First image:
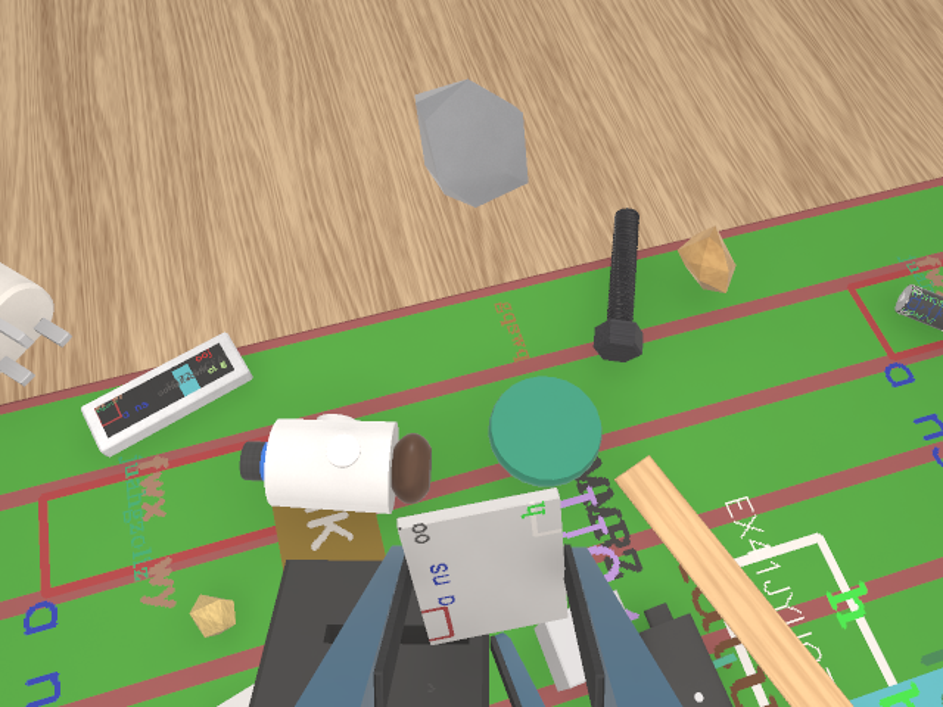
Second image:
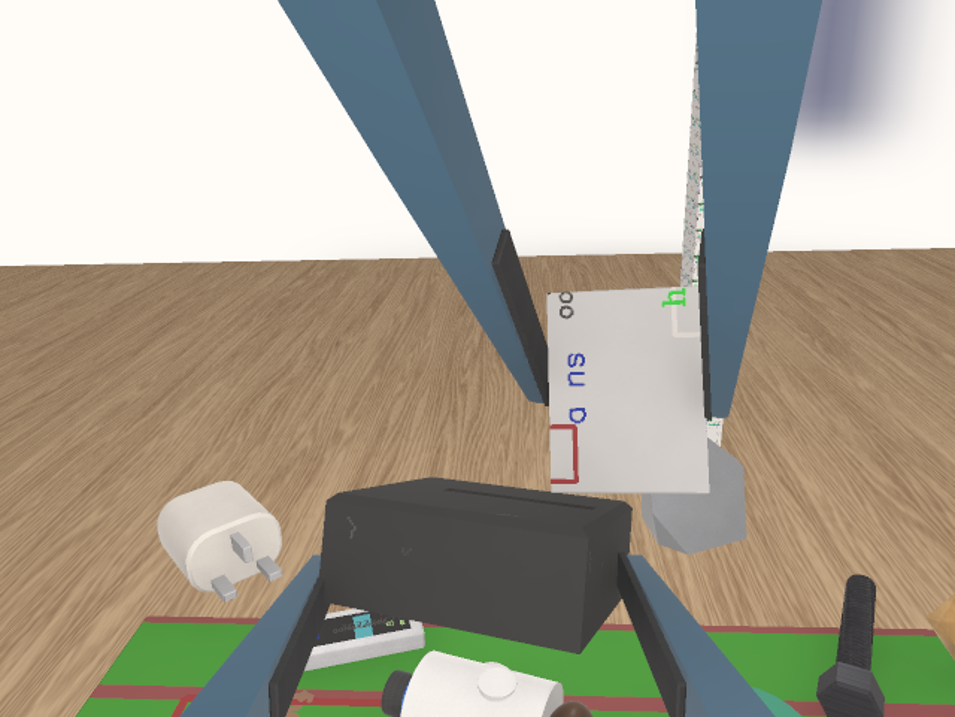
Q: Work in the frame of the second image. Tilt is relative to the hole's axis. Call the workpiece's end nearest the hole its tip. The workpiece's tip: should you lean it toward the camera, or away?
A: away
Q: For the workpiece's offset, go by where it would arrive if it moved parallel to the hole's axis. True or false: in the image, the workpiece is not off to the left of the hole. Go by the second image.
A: True
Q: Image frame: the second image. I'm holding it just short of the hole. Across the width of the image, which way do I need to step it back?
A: To the left.
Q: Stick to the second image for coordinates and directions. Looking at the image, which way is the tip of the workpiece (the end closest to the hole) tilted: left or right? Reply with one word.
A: right
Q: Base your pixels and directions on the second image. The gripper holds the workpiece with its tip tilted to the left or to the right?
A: The tip is tilted to the right.
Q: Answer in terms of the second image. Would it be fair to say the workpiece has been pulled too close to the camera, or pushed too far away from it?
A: pulled
